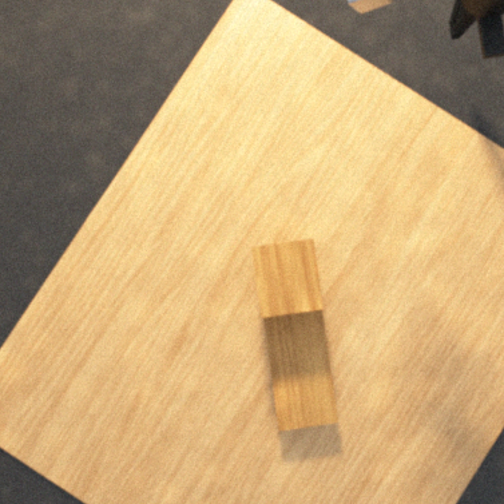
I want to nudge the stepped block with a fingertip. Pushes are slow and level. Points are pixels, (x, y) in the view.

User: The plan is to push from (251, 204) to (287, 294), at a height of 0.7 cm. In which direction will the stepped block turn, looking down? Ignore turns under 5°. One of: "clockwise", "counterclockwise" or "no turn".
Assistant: no turn
